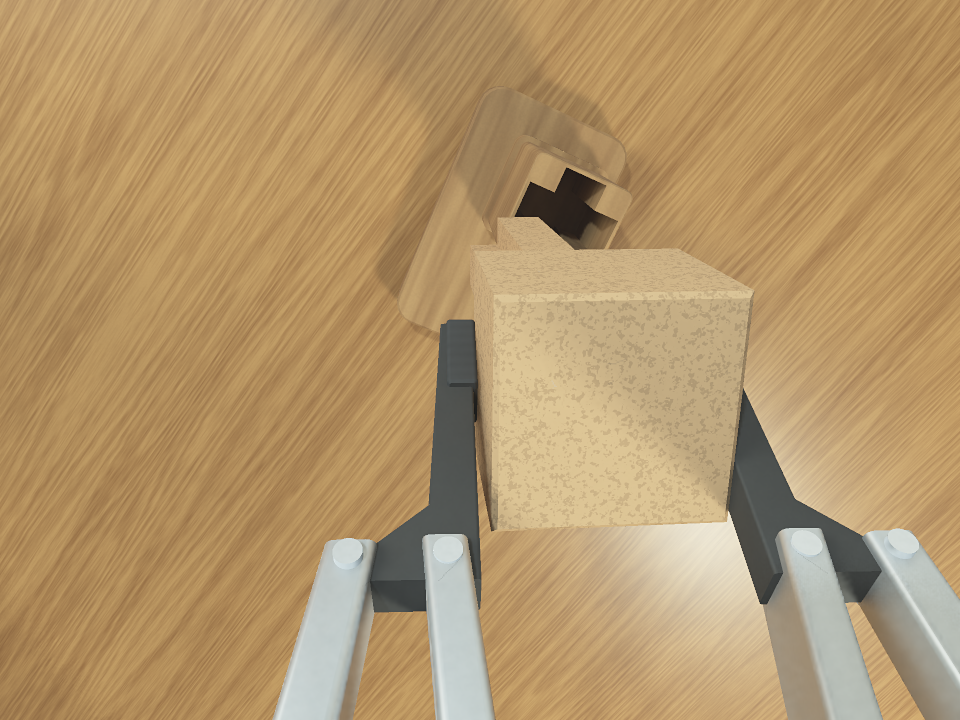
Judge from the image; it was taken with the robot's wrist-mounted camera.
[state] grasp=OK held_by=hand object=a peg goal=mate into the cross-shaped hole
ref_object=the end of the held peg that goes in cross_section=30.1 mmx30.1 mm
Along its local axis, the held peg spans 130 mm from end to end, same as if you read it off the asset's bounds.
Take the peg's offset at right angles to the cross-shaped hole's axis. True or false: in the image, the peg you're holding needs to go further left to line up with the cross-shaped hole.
False

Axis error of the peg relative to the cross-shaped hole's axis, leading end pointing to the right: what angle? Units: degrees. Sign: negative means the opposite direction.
-2

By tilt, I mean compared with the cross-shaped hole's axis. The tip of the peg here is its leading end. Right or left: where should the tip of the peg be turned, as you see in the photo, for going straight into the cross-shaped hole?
right

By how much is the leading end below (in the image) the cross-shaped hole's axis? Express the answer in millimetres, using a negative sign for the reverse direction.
12.4

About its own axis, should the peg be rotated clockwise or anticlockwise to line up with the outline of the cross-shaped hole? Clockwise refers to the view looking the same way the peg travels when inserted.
Clockwise

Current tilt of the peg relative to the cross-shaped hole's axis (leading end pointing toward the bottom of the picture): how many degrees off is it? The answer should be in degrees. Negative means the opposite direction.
1

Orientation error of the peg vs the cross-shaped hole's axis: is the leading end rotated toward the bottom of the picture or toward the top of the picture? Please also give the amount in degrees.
Down, 1°

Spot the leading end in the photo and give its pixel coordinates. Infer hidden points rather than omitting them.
(516, 263)

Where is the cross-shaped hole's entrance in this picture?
(564, 222)

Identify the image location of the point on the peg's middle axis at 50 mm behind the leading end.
(541, 301)

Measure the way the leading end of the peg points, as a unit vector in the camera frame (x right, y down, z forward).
[-0.08, -0.32, 0.95]

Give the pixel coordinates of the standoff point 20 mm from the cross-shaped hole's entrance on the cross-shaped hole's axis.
(575, 233)

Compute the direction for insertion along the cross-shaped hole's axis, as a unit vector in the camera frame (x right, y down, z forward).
[-0.05, -0.34, 0.94]

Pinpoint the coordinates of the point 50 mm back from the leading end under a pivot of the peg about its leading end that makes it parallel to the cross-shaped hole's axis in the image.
(534, 305)

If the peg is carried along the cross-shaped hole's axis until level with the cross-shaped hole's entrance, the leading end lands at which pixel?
(515, 260)

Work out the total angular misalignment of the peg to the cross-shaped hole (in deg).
2°

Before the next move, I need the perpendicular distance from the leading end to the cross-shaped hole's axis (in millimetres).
20.3 mm
